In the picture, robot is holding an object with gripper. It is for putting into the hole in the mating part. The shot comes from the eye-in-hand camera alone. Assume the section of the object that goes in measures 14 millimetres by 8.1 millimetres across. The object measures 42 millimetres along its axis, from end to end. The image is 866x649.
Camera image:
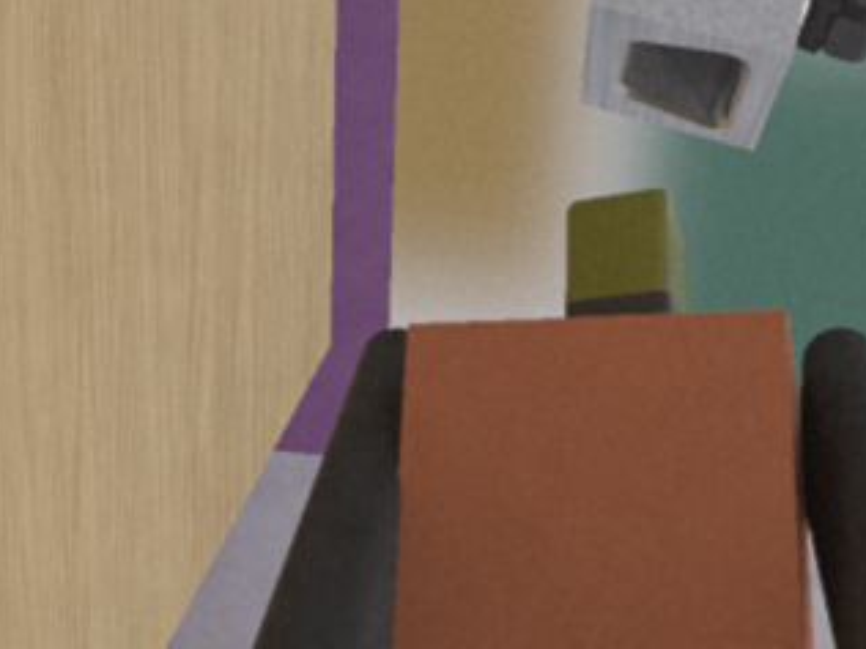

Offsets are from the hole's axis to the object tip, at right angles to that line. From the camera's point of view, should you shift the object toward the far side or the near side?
The near side
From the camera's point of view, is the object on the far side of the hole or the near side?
The far side
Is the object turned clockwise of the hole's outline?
No.
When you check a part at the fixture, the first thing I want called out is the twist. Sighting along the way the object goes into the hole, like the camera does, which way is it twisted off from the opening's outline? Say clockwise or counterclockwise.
counterclockwise
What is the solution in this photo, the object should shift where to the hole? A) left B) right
B
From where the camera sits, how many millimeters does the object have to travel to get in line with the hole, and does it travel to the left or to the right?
1.1 mm, to the right
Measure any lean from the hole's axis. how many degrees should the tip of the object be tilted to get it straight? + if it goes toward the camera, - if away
+2.8°
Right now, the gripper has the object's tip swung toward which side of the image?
Left
